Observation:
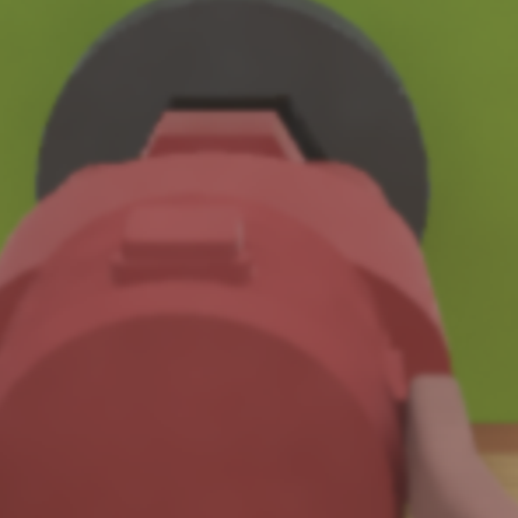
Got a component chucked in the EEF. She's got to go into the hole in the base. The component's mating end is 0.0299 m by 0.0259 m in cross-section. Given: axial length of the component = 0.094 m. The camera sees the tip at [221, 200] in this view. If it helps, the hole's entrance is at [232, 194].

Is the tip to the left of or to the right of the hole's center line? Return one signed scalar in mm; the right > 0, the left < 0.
-1.4
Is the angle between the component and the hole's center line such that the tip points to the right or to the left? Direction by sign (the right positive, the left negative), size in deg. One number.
0
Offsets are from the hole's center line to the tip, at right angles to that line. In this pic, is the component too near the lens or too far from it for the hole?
Too near
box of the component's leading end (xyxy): [125, 113, 317, 283]
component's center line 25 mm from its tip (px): [214, 258]
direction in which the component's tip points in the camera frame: [0.01, -0.36, 0.93]
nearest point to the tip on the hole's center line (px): [229, 219]
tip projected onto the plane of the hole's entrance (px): [224, 176]
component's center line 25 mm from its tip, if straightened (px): [214, 258]
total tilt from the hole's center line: 0 deg
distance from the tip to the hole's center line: 2.9 mm
